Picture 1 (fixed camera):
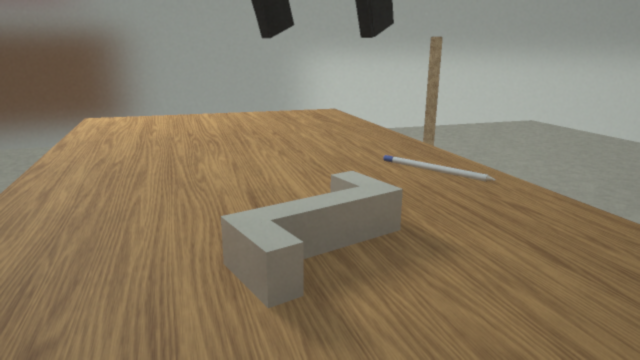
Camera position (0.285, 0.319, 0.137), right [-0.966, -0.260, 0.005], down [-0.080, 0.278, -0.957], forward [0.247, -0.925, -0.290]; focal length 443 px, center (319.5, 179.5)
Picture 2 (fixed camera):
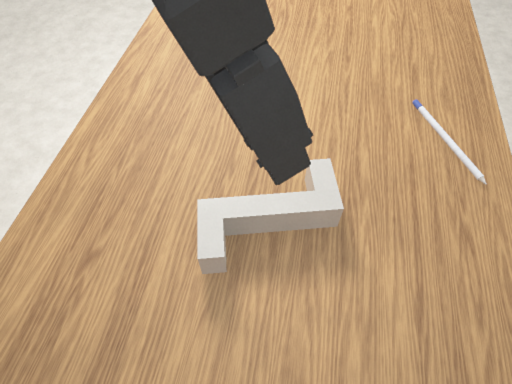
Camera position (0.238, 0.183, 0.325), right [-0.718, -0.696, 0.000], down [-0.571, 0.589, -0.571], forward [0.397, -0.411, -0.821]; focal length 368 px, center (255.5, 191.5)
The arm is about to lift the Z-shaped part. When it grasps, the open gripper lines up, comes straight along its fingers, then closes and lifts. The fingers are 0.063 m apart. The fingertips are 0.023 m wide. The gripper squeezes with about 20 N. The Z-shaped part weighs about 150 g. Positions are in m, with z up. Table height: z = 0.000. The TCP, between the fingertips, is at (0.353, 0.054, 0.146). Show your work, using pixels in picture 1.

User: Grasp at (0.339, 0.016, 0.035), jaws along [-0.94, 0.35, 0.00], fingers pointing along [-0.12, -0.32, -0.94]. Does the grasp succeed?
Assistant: Open fingertips: (319, 185) and (394, 201)
Their height above the table: 0.035 m
Way in: clear.
The fingers overlap it by 0.003 m from their tips.
They meet a corner or a slope.
That's too steep for friction to hold.
Answer: No.
